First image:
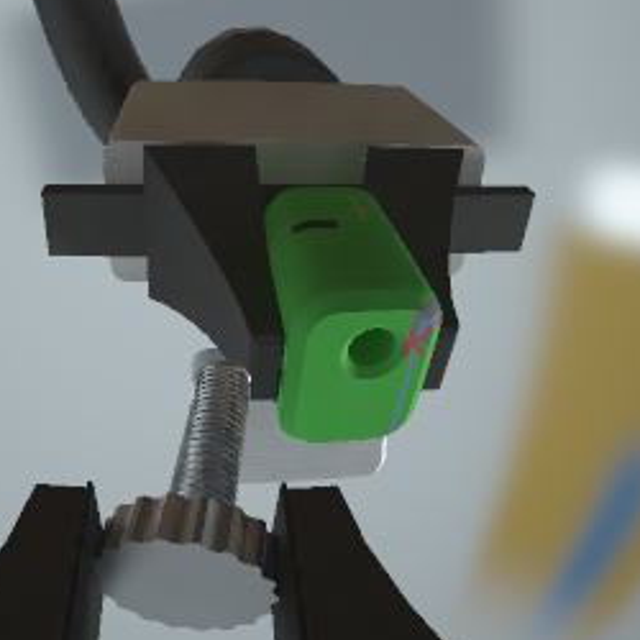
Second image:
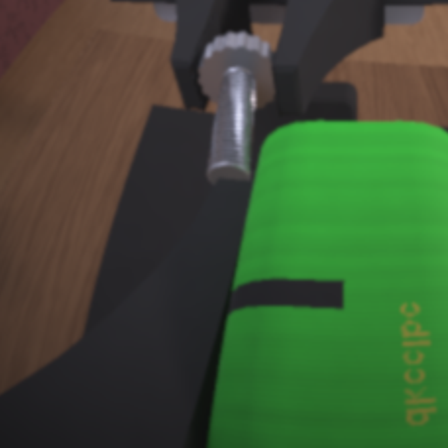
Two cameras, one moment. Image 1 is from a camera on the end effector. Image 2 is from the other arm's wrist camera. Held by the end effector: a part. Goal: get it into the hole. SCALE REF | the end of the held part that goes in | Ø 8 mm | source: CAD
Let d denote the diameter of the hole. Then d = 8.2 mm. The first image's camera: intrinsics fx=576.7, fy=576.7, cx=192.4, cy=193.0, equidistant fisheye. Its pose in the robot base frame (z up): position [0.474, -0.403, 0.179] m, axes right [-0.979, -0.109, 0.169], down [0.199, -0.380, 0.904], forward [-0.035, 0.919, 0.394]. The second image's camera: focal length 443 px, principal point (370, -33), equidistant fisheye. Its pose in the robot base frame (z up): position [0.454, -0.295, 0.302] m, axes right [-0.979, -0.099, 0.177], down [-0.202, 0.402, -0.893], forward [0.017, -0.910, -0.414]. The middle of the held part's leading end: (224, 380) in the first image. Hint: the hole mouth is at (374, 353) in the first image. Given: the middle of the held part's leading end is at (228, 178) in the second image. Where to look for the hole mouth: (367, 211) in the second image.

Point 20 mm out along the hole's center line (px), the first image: (408, 446)
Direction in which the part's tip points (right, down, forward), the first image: [0.16, -0.36, 0.92]
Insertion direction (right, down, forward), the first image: [0.00, -0.42, 0.91]
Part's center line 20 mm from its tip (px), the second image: (235, 107)
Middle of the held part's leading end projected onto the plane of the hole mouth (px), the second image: (220, 208)
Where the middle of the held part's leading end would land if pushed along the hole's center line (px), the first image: (223, 351)
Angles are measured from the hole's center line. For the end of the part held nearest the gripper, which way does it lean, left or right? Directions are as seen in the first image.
left
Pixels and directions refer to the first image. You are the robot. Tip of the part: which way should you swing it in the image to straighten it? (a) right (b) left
b
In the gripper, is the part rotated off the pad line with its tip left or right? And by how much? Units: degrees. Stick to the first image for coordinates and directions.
9 degrees right
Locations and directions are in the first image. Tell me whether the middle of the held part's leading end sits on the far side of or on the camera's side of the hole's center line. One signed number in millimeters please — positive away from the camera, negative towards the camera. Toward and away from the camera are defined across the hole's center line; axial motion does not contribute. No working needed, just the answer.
-8.2
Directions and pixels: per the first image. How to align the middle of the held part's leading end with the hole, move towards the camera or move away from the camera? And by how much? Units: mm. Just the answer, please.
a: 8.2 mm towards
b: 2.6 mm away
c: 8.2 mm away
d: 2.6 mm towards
c
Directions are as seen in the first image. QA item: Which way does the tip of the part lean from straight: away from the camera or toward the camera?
The tip leans 6° away from the camera.
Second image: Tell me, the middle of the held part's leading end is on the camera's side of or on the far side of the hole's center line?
Far side
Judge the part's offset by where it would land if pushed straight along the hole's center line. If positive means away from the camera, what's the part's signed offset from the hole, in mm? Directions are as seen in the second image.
+6.0 mm
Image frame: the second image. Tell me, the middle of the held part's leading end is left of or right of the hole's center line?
Left
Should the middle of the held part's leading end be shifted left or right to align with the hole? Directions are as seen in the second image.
Right
